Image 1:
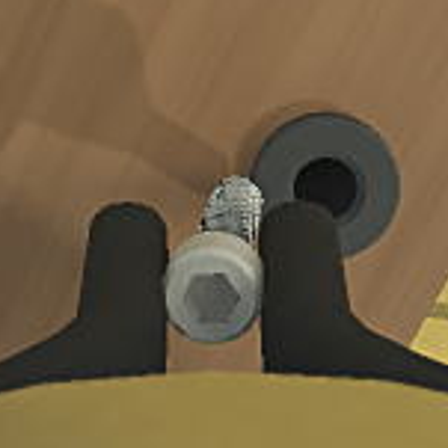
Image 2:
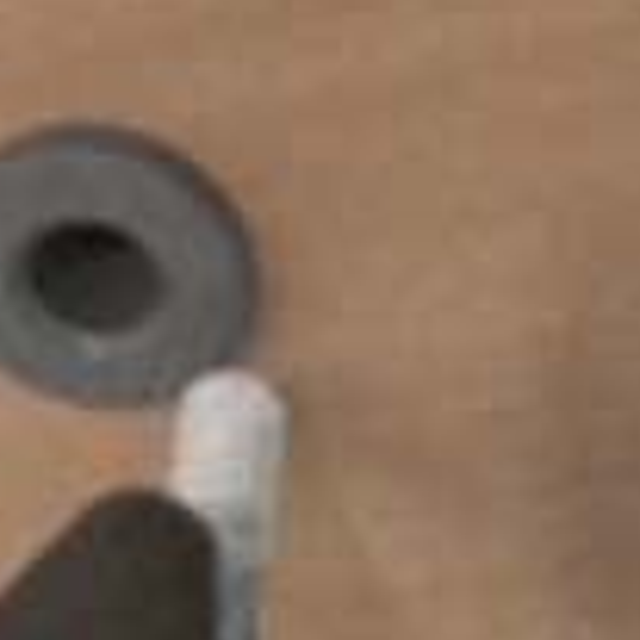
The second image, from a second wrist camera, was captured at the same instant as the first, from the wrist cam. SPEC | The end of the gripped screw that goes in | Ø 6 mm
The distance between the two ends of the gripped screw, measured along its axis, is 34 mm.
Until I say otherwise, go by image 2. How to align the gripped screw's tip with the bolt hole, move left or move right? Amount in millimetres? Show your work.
Leading end at (235, 410), bolt hole at (90, 290)
Gap along the axis ≈ 1.2 mm
Pushed straight in, it lands at (238, 396)
Its miss has a component of 173.7 px right
Scale that way ≈ 18.0 px/mm
Offset = 173.7 / 18.0 = 9.6 mm
Answer: Left, 9.6 mm
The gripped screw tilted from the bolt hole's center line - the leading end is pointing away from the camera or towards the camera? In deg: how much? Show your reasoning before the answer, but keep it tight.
If it were straight, the gripped screw would be seen about 39° from end-on
It's seen about 42° from end-on
Its back end leans 42 - 39 = 3° away from the camera, so its leading end points towards the camera
Answer: Towards, 3°
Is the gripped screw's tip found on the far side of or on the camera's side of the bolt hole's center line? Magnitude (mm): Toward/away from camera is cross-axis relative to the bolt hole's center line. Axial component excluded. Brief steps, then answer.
Image 2: leading end at (235, 410), bolt hole at (90, 290)
Image 1: leading end at (236, 200), bolt hole at (325, 191)
Let g be the gap along the axis, d the offset away from image 2's camera, and s the offset to the right in image 2
s ≈ 9.7 mm
In image 2 it looks 3.5 mm out along the axis: 0.61 g + 0.79 d - 0.04 s = 3.5
In image 1 it looks -2.2 mm out along the axis: 0.27 g - 0.95 d + 0.13 s = -2.2
Solving: g = 1.2 mm, d = 4.0 mm
Answer: Far side, 4.0 mm
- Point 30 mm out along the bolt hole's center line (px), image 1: (353, 272)
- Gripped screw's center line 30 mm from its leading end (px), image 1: (214, 283)
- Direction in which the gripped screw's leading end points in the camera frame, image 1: [0.08, -0.26, 0.96]
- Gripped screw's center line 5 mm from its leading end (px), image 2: (225, 471)
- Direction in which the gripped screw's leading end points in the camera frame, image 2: [0.11, -0.71, 0.70]
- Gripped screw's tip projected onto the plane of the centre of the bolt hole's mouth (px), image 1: (236, 197)
